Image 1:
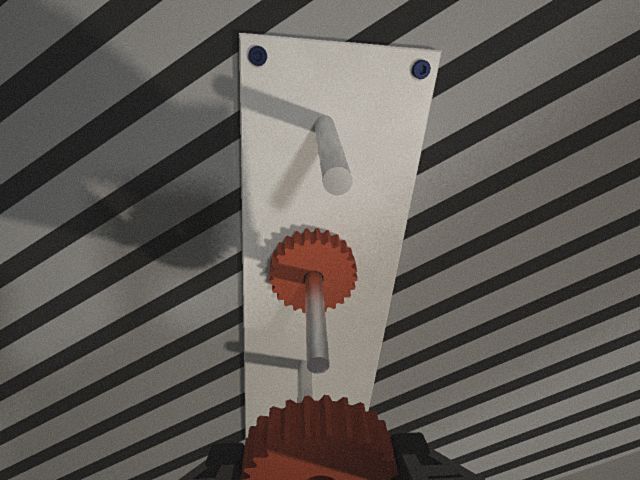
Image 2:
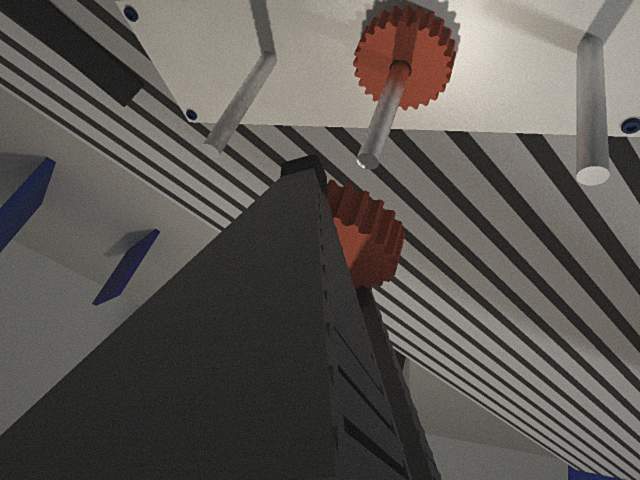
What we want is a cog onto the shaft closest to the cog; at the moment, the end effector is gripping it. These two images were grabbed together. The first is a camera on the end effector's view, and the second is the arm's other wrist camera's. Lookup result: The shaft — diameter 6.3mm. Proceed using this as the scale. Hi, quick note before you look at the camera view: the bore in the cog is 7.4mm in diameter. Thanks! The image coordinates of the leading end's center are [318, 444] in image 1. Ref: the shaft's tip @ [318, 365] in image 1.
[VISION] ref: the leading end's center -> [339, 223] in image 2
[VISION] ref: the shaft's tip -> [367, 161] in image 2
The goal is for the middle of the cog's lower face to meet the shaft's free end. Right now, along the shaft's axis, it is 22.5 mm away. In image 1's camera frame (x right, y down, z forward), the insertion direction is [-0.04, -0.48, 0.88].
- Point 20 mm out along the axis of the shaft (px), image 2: [347, 218]
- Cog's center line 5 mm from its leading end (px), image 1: [319, 466]
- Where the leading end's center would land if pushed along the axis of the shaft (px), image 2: [363, 158]
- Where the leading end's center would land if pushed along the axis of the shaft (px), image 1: [314, 368]
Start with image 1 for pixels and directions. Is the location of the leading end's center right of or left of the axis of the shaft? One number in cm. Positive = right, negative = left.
-0.1
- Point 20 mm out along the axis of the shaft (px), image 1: [321, 431]
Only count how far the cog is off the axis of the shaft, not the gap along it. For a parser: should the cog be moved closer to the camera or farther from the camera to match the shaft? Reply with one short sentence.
It should be moved closer to the camera.
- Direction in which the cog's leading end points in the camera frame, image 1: [-0.04, -0.48, 0.88]
